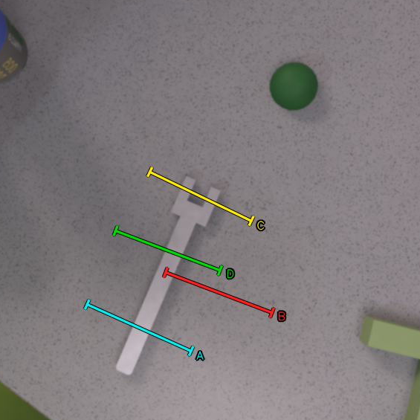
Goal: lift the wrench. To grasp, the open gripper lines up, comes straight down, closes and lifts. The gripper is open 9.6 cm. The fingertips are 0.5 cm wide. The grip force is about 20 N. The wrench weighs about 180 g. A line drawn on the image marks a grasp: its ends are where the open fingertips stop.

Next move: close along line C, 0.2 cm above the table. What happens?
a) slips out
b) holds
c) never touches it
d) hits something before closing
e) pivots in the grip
b
